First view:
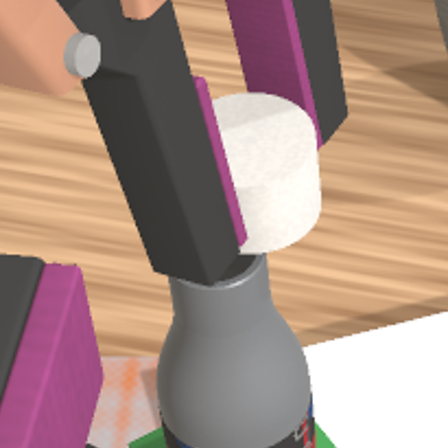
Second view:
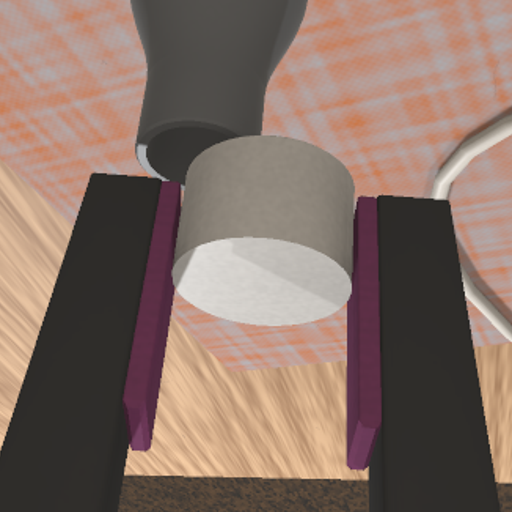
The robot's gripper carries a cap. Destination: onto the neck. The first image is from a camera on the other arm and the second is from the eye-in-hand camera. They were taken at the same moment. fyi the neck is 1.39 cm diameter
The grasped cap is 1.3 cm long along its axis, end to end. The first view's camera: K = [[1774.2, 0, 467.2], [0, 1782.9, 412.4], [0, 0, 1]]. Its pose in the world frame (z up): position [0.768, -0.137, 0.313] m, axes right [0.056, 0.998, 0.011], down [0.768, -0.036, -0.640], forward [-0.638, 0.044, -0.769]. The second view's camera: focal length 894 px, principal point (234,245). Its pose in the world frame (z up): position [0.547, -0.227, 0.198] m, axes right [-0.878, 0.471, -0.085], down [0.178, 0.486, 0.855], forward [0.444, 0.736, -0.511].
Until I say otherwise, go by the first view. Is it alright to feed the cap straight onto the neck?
Not yet. Shift the cap 6.1 mm left and 5.9 mm towards the camera. Then guide it straight on.
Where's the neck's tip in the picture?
(215,252)
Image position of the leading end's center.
(254,207)
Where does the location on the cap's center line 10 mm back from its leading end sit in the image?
(247,153)
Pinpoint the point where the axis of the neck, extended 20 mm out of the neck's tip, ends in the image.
(200,141)
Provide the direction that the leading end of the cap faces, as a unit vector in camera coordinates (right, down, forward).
[0.00, 0.64, 0.77]
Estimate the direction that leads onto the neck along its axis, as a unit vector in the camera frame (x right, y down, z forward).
[-0.01, 0.64, 0.77]
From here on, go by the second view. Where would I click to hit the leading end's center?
(270,186)
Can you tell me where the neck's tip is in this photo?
(196,158)
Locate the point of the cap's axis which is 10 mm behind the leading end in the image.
(263,264)
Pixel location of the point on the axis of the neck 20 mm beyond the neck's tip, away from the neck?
(175,320)
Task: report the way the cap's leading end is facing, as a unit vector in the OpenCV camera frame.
[0.09, -0.85, 0.52]
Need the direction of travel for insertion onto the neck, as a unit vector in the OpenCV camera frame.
[0.08, -0.86, 0.51]
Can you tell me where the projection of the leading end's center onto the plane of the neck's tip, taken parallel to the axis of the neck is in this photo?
(271,172)
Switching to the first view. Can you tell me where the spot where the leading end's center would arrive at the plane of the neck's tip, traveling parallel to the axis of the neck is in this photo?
(255,217)
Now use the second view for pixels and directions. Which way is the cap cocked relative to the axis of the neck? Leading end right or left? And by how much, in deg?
right, 1 degree
